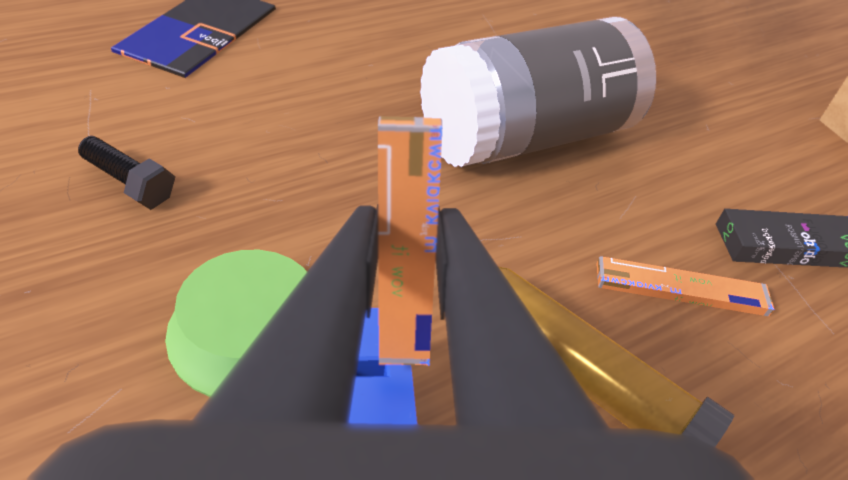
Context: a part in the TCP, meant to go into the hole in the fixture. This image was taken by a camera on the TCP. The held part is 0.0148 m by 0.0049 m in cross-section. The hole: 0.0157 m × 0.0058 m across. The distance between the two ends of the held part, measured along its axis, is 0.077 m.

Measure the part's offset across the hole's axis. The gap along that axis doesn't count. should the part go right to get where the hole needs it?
no
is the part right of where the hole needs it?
yes
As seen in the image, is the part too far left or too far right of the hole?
Too far right
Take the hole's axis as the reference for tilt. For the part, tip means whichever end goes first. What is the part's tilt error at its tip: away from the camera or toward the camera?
The tip is off by 11° toward the camera.
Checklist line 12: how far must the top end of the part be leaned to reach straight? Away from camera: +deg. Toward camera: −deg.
-11°
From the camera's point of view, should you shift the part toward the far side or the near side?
The far side
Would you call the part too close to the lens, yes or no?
Yes
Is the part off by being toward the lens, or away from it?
Toward the lens, 0.9 mm.
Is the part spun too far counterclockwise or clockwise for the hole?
Clockwise
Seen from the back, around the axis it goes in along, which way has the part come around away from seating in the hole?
Clockwise
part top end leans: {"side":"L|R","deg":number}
{"side":"L","deg":5}
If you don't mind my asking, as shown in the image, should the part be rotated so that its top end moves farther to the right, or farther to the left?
Its top end should move 5° farther to the right.
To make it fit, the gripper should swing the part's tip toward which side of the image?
Left
